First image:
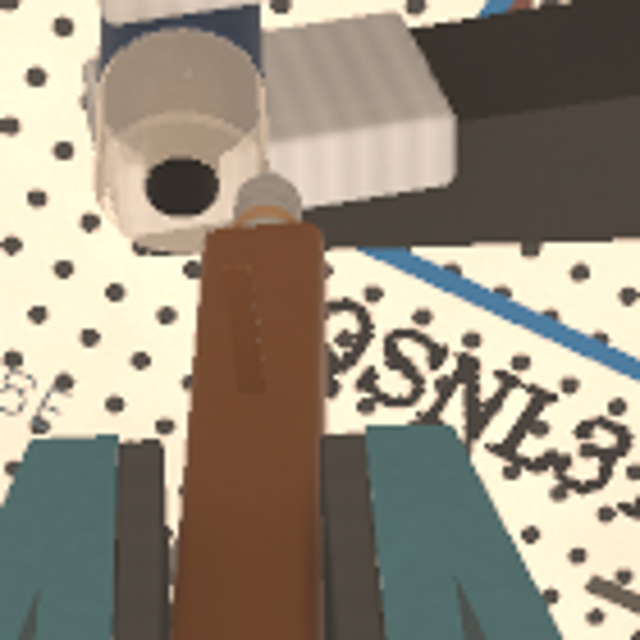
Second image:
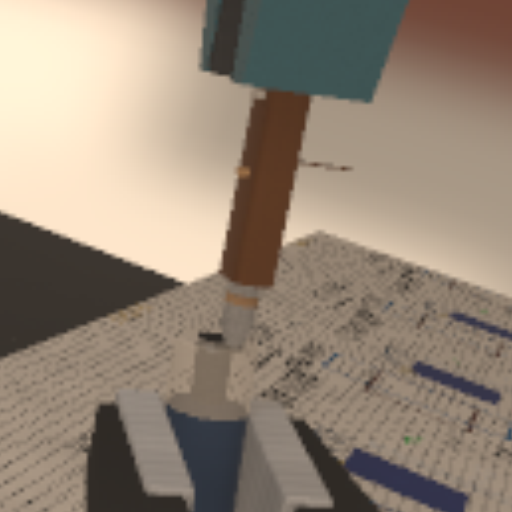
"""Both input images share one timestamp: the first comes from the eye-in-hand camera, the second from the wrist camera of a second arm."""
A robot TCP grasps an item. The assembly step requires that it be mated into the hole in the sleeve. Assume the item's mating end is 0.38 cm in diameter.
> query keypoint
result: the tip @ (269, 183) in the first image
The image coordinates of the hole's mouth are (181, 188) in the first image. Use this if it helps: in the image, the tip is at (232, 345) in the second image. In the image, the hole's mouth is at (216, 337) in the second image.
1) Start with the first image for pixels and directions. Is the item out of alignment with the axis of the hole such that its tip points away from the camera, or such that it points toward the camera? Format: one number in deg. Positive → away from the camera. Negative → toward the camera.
+4
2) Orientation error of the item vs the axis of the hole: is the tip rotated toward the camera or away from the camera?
Away
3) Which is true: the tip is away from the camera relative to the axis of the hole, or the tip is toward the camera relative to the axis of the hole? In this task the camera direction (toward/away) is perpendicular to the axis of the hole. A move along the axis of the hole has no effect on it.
Toward
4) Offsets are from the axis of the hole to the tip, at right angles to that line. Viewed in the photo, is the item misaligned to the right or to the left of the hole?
Right
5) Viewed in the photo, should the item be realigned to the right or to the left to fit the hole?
Left
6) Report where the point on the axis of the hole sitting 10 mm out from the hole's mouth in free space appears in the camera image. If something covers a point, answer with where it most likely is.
(182, 297)
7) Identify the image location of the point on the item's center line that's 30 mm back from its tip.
(253, 521)
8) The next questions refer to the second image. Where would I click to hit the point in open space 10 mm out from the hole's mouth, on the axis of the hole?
(226, 260)
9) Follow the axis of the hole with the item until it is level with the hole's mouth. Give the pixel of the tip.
(231, 350)
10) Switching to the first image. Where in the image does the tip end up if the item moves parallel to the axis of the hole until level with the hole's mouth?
(268, 176)
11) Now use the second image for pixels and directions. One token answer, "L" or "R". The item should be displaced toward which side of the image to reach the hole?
L
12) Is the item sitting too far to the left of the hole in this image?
No
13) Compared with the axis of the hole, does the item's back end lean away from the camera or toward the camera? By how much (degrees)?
Away, 4°
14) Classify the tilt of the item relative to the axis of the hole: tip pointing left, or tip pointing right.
Left
